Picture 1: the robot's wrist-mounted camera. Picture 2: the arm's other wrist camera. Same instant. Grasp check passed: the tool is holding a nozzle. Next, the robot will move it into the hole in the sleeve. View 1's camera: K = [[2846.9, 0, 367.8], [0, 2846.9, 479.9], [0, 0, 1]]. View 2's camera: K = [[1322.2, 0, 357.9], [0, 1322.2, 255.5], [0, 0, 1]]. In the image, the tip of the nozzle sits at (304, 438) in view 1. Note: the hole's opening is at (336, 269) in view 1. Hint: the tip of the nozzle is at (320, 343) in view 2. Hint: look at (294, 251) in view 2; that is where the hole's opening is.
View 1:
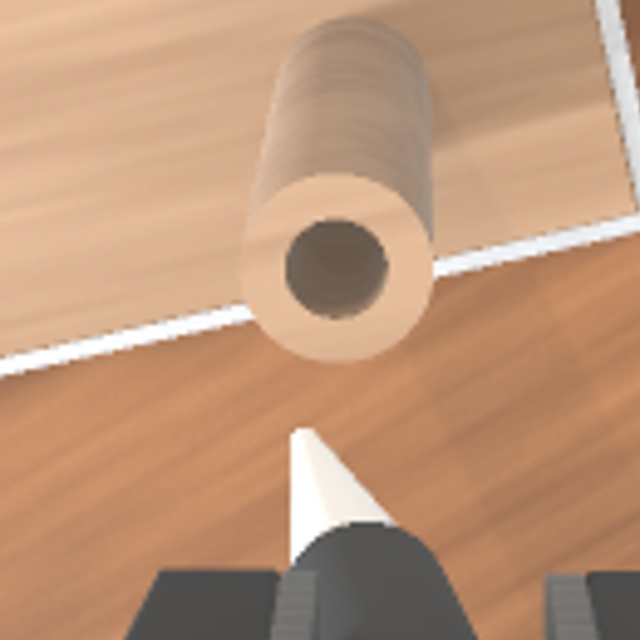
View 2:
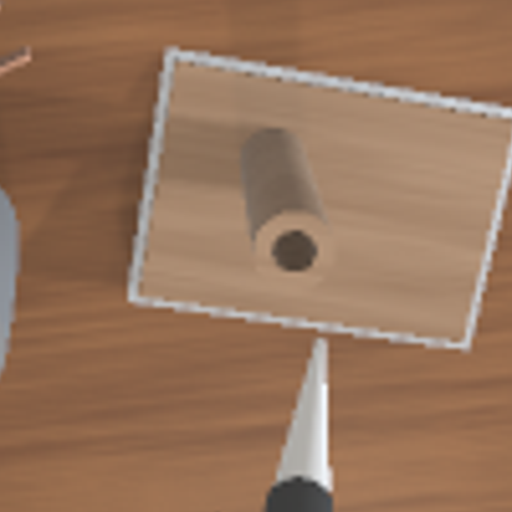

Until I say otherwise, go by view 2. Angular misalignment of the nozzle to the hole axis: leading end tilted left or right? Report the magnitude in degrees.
10 degrees right
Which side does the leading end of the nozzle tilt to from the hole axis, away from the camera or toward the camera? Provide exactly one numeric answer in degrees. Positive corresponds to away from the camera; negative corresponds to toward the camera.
-3
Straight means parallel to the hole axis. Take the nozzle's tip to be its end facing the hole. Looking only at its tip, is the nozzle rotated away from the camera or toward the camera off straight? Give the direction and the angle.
Toward the camera, 3°
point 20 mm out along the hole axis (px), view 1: (330, 338)
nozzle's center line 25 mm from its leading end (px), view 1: (332, 516)
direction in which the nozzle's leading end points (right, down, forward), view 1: [-0.09, -0.21, 0.97]
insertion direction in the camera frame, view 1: [0.01, -0.34, 0.94]
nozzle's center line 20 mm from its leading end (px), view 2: (312, 404)
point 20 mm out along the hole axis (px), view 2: (302, 286)
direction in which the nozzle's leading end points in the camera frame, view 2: [0.03, -0.41, 0.91]
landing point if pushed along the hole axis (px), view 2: (298, 255)
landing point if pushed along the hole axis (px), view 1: (323, 265)
